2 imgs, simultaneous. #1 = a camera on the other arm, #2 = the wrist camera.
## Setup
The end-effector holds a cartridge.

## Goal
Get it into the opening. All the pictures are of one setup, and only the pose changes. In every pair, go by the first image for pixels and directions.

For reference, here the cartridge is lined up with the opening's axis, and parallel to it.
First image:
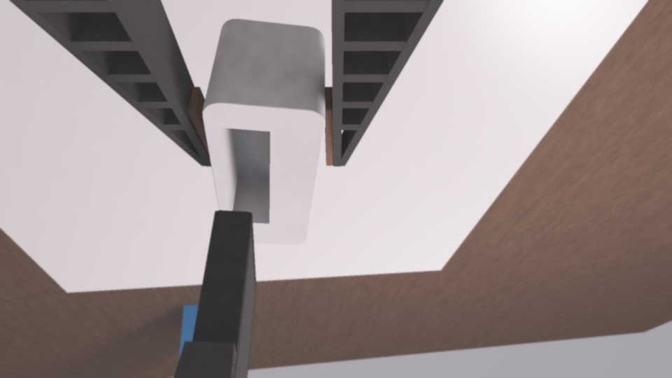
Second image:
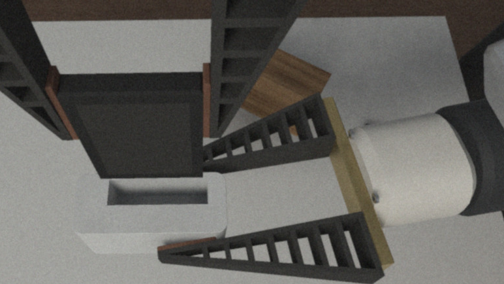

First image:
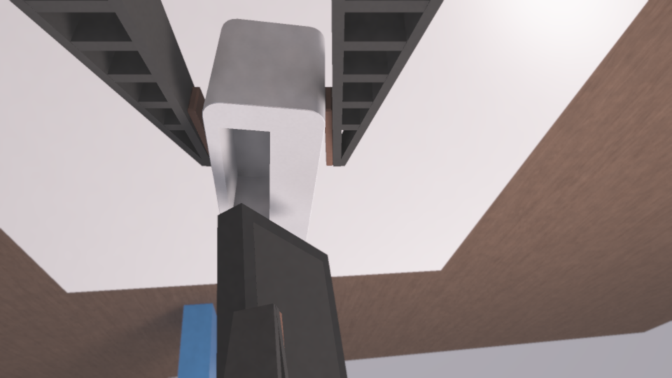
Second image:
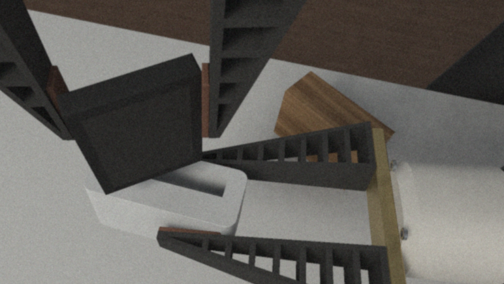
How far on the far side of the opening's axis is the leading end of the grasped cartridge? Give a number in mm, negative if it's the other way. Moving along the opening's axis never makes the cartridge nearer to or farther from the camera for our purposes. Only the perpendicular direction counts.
+6.5
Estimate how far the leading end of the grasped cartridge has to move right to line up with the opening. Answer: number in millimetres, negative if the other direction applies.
-11.0
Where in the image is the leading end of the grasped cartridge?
(278, 234)
